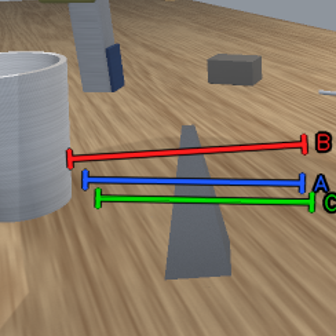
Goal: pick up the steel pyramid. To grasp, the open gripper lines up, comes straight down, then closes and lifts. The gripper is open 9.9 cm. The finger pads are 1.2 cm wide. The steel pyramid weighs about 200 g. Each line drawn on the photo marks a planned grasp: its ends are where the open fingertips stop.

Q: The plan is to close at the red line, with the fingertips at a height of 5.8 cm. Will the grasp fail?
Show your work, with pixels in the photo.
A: Open fingertips: (69, 158) and (304, 144)
Way in: clear.
The fingers overlap it by 0.9 cm from their tips.
Width at the pads: 0.8 cm
Once gripped, the pads press on it about 10° from head-on.
Weight: about 200 g
Center of mass: (196, 223), 0.2 cm horizontally from the middle of where it's gripped
The pads can hold that.
Answer: No
